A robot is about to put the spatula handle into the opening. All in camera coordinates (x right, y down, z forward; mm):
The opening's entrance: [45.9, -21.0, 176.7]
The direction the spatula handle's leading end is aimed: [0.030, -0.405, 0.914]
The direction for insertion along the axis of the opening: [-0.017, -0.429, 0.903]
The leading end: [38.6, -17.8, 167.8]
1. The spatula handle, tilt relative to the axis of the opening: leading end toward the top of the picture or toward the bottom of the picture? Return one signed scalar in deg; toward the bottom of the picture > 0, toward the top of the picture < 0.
1.5
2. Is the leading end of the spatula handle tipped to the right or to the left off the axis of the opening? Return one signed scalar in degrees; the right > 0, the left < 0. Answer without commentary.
2.7
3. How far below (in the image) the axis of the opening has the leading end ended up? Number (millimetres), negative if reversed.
-1.0
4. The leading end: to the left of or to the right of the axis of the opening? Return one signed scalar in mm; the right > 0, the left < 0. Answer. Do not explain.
-7.4
